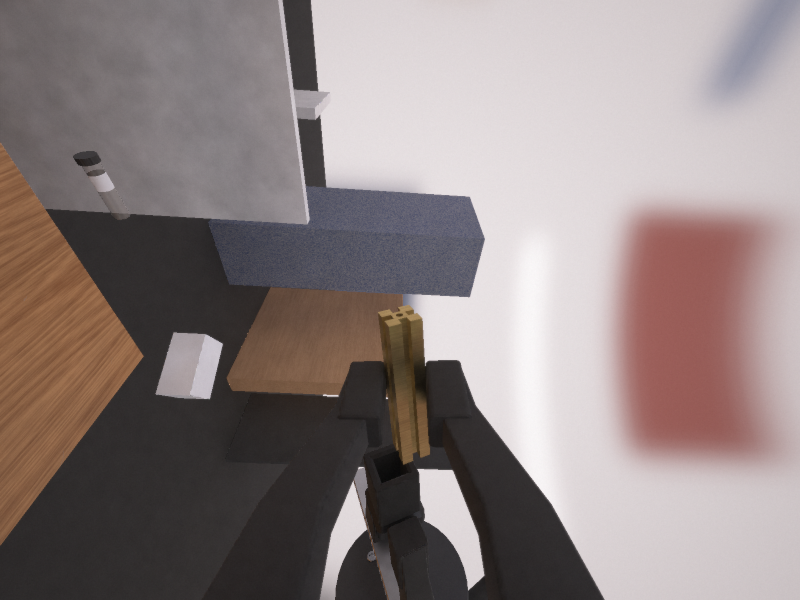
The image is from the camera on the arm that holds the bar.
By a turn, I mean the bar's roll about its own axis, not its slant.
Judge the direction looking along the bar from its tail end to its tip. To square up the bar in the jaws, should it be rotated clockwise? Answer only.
yes

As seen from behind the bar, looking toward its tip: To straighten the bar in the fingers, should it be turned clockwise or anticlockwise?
clockwise

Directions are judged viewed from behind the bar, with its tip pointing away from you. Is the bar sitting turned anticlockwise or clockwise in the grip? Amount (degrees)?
22.7° anticlockwise

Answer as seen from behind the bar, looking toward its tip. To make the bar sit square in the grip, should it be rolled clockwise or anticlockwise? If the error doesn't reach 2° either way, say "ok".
clockwise
